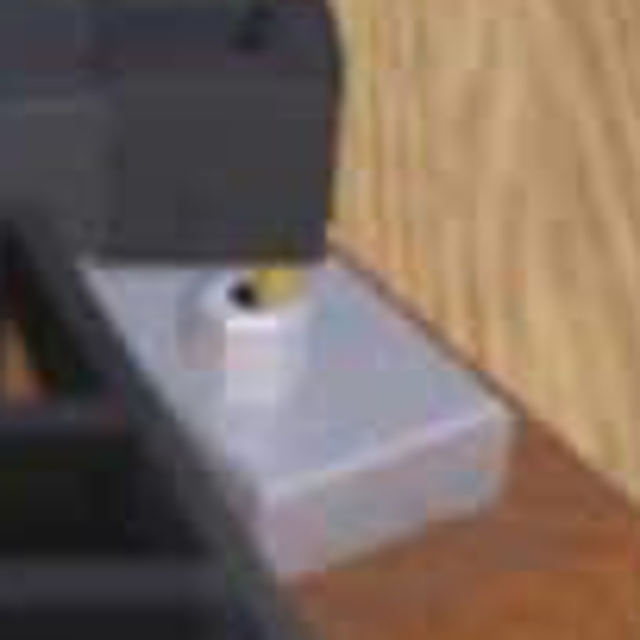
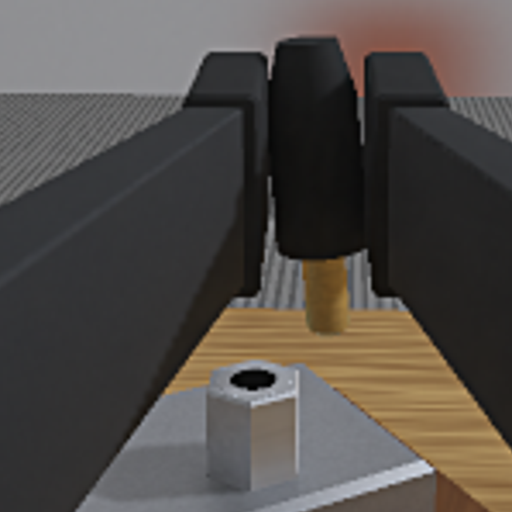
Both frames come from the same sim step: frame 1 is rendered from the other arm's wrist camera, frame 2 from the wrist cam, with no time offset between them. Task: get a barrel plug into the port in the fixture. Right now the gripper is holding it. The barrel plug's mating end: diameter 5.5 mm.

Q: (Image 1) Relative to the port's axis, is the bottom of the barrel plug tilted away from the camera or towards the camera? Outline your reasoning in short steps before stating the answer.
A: If it were straight, the barrel plug would be seen about 57° from end-on
It's seen about 61° from end-on
Its top leans 61 - 57 = 4° away from the camera, so its bottom points towards the camera
Answer: Towards

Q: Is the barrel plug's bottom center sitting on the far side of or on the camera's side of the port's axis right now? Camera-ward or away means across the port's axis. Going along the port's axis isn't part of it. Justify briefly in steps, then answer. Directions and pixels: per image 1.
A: Image 1: bottom at (275, 301), port at (252, 295)
Image 2: bottom at (329, 331), port at (253, 379)
Let g be the gap along the axis, d the offset away from image 1's camera, and s the offset to the right in image 1
s ≈ 2.8 mm
In image 1 it looks -0.5 mm out along the axis: 0.84 g + 0.55 d = -0.5
In image 2 it looks 9.5 mm across the axis (right is positive): -0.99 d + 0.13 s = 9.5
Solving: g = 5.4 mm, d = -9.2 mm
Answer: Camera's side
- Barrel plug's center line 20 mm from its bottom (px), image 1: (288, 140)
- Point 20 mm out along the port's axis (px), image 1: (259, 146)
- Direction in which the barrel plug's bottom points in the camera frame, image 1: [-0.08, 0.96, 0.27]
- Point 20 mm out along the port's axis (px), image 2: (252, 223)
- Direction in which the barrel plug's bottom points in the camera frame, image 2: [0.07, 0.99, 0.08]
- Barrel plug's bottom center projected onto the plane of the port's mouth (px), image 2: (328, 372)
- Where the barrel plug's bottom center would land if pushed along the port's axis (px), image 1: (273, 342)
